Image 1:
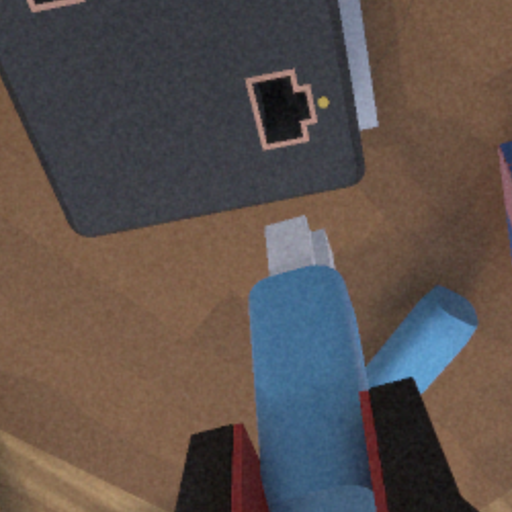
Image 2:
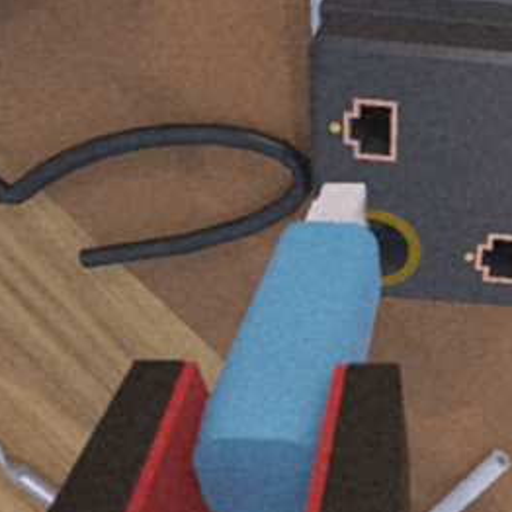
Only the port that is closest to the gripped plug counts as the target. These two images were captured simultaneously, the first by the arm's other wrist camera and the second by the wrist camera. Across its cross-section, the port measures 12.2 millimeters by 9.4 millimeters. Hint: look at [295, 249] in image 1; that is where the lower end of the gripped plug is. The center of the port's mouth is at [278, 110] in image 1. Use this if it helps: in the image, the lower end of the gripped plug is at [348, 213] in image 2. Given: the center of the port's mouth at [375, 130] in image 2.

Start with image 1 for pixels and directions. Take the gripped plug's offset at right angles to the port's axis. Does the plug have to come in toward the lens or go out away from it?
in
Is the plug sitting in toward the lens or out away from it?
out
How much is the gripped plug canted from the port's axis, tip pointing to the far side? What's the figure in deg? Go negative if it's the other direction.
-2
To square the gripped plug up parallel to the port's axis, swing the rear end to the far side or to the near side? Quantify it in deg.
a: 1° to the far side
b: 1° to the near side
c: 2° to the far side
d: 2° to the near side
d
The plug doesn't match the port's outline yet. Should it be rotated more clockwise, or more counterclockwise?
It should be rotated more clockwise.
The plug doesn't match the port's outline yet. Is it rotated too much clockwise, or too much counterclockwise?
It's rotated too much counterclockwise.
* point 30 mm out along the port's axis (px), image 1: [286, 195]
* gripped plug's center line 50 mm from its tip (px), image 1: [326, 488]
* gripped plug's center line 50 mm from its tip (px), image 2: [275, 441]
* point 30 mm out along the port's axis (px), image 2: [356, 204]
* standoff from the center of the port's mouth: 39 mm
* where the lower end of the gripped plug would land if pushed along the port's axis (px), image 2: [375, 113]
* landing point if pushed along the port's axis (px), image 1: [283, 131]
